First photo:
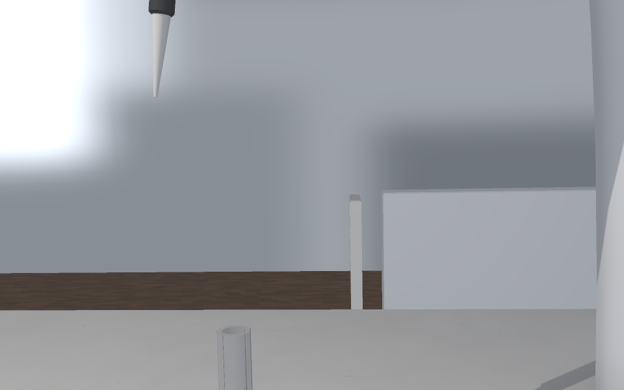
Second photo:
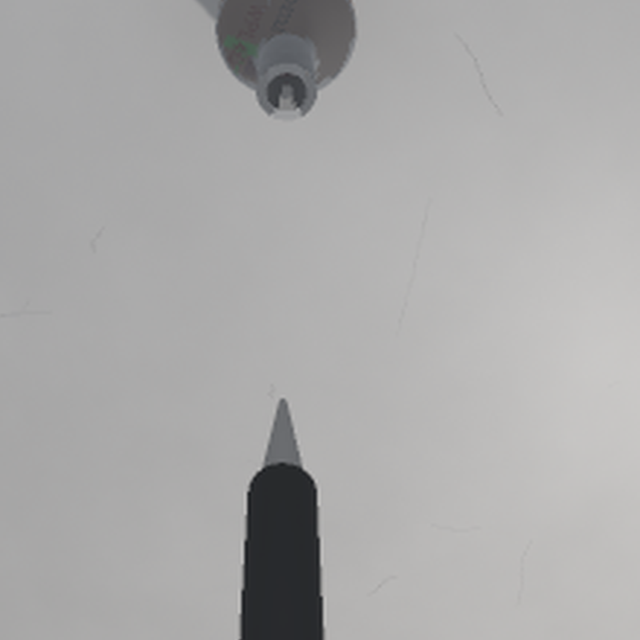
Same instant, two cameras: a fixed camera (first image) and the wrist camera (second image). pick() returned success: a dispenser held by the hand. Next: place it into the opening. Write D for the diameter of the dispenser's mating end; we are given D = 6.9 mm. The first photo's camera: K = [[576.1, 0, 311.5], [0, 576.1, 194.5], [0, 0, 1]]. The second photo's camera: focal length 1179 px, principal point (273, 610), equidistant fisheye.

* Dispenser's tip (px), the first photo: (155, 97)
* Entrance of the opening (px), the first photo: (233, 330)
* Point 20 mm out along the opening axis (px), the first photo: (232, 279)
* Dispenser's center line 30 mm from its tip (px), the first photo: (161, 15)
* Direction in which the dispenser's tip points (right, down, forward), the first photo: [-0.10, 0.99, 0.09]
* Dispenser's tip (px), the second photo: (282, 402)
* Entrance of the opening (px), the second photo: (286, 92)
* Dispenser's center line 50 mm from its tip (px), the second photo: (282, 566)
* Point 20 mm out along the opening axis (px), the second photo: (286, 117)
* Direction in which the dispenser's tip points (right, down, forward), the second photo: [0.01, -0.55, 0.83]
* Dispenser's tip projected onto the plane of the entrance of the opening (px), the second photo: (283, 204)
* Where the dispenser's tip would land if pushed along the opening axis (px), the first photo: (165, 330)

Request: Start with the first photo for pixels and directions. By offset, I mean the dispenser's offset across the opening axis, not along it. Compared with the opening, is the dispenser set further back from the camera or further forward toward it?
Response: Further back

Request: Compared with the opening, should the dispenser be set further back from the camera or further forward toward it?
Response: Further forward

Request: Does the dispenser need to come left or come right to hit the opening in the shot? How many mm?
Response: Right, 25.8 mm

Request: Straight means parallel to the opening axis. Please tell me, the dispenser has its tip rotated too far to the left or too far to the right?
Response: Too far to the left.

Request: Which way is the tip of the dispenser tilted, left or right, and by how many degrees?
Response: Left, 7 degrees

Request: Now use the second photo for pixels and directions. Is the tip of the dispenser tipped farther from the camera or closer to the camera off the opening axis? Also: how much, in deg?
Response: Farther, 7°
